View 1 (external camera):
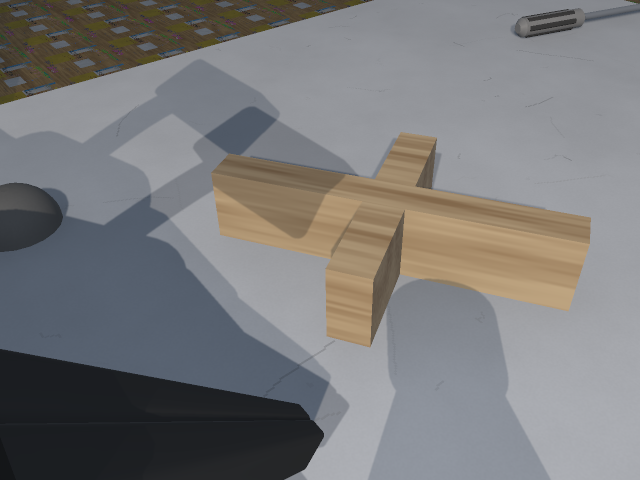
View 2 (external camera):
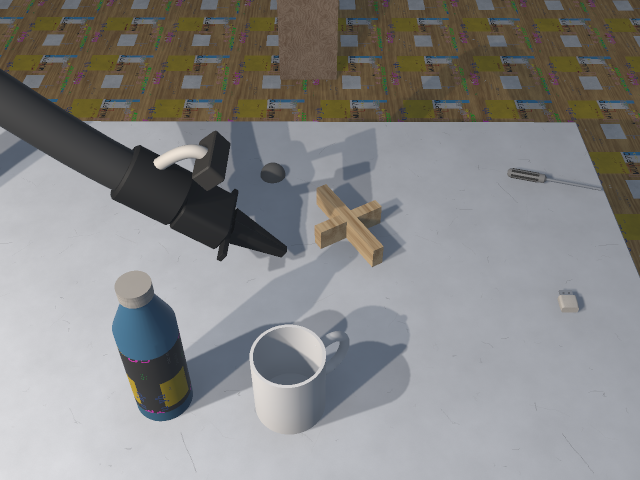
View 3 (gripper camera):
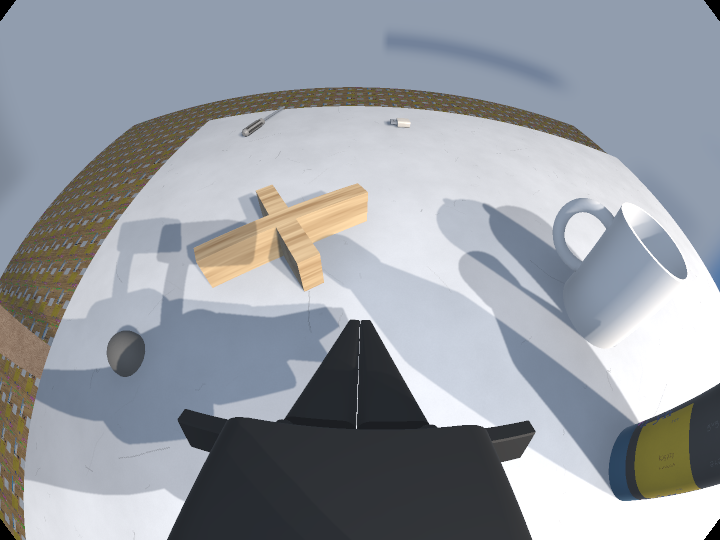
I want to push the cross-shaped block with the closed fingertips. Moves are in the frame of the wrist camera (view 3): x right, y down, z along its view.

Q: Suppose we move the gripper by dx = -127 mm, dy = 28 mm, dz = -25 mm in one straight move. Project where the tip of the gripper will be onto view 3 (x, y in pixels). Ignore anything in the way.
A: (134, 371)

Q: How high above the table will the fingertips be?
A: 18 mm

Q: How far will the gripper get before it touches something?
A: All the way
